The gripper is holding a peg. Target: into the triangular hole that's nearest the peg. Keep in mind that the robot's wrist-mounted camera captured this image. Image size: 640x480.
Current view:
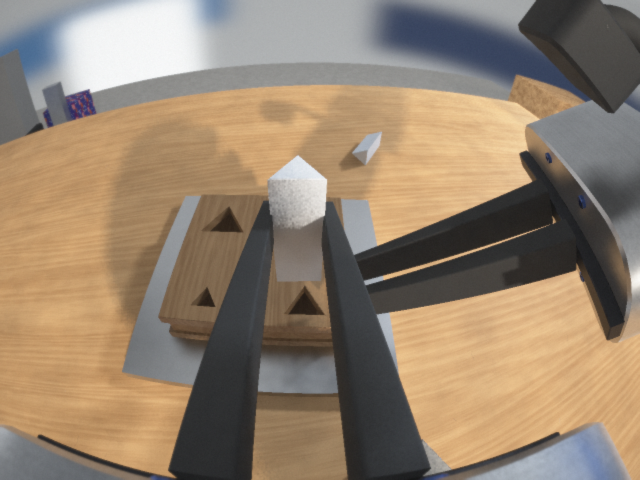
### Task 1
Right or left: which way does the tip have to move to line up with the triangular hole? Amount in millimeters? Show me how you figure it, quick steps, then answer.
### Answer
Tip at (299, 272), triangular hole at (304, 304)
Gap along the axis ≈ 33.0 mm
Pushed straight in, it lands at (298, 304)
Its miss has a component of 5.6 px left
Scale that way ≈ 1.64 px/mm
Offset = 5.6 / 1.64 = 3.4 mm
Answer: Right, 3.4 mm

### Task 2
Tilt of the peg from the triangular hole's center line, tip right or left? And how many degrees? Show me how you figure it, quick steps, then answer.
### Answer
Tip at (299, 272)
50 mm back along its center line: (297, 193)
If it were straight, that would be at (300, 197)
The difference has a component of 3.0 px left
At about 2.44 px/mm, that's 3.0 / 2.44 = 1.2 mm
Its rear end leans asin(1.2 / 50) = 1° that way, so its tip points right
Answer: Right, 1 degree

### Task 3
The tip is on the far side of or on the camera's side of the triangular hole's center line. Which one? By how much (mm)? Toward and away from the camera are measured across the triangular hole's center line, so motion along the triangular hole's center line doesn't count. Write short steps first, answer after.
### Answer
Tip at (299, 272), triangular hole at (304, 304)
Gap along the axis ≈ 33.0 mm
Pushed straight in, it lands at (298, 304)
Its miss has a component of 0.3 px towards the camera
Scale that way ≈ 1.39 px/mm
Offset = 0.3 / 1.39 = 0.2 mm
Answer: Camera's side, 0.2 mm

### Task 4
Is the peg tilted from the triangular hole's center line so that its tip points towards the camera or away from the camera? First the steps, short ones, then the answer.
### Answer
Tip at (299, 272)
50 mm back along its center line: (297, 193)
If it were straight, that would be at (300, 197)
The difference has a component of 3.5 px away from the camera
At about 1.51 px/mm, that's 3.5 / 1.51 = 2.3 mm
Its rear end leans asin(2.3 / 50) = 3° that way, so its tip points towards the camera
Answer: Towards

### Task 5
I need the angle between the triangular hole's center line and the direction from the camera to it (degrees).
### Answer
31 degrees

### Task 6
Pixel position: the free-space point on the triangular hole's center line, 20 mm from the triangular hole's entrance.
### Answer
(305, 285)

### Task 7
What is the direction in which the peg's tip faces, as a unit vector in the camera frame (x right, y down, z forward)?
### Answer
[-0.03, 0.73, 0.68]

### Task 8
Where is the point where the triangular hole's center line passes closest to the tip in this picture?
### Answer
(305, 271)
